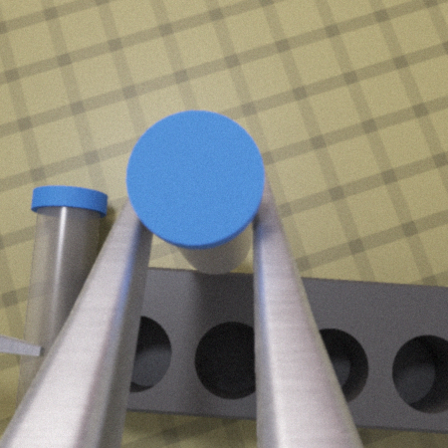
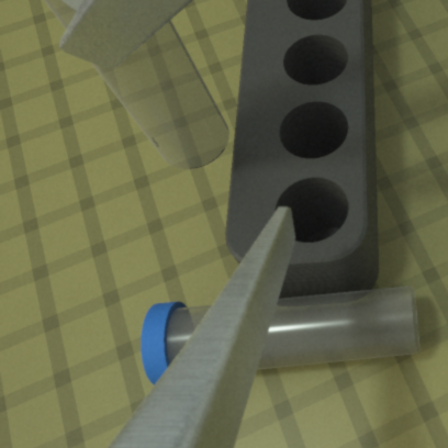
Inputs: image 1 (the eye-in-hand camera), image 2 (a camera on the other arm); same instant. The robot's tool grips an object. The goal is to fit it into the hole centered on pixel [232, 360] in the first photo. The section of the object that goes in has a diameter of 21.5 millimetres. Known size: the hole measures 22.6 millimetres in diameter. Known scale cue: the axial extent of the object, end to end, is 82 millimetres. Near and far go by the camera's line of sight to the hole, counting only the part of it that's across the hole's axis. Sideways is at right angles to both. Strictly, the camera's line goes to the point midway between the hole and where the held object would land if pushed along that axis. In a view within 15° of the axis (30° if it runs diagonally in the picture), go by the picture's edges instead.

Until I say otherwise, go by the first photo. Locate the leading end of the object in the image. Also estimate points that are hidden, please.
(215, 238)
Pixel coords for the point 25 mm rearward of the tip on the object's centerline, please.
(211, 225)
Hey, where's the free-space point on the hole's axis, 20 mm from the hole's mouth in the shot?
(231, 361)
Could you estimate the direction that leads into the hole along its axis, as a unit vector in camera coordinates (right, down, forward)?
[0.00, 0.25, 0.97]
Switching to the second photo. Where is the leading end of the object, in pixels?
(195, 140)
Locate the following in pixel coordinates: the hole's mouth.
(313, 129)
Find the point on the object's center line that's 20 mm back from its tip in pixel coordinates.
(170, 101)
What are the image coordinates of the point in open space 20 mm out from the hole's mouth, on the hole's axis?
(301, 91)
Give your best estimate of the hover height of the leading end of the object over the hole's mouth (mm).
8.5
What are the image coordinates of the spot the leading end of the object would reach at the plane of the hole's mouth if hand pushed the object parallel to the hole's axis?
(204, 155)
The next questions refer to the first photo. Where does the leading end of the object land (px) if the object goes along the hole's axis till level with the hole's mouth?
(216, 242)
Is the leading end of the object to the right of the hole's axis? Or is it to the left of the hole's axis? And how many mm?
5.0 mm left
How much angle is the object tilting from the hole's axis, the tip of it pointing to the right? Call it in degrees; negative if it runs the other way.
+1
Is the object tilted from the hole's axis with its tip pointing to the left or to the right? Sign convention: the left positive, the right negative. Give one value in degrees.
-1
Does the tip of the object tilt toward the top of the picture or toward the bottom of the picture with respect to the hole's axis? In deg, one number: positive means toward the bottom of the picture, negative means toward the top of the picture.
0
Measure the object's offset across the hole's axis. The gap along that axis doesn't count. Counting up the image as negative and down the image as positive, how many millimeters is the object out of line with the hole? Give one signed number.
-35.2 mm
